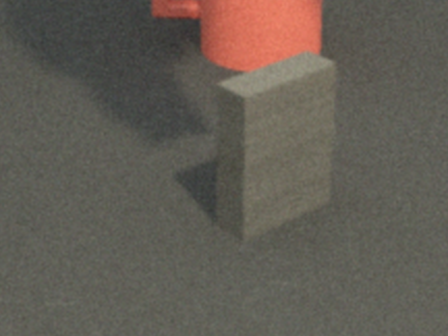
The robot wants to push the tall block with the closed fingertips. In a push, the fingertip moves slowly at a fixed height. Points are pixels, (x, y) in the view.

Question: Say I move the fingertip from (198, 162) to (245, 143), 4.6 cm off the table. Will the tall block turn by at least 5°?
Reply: No.
